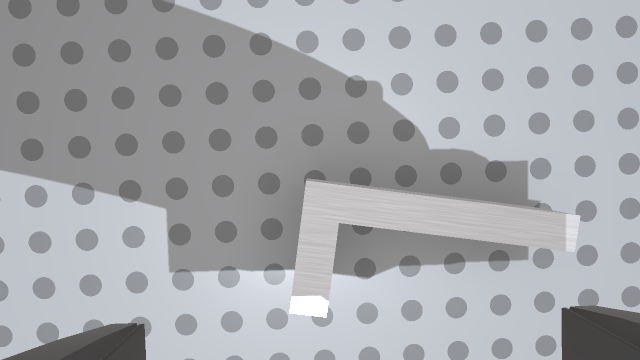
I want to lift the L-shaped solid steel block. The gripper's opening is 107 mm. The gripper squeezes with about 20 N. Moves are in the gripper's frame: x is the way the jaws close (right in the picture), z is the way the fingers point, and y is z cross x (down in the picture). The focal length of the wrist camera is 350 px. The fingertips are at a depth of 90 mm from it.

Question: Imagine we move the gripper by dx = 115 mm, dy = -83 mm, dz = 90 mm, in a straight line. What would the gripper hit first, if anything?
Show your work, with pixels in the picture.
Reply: Path of the gripper's tip: [356, 347] to [553, 89]
Height above the table: 101 mm to 12 mm
Nothing is in the way.
Answer: Nothing
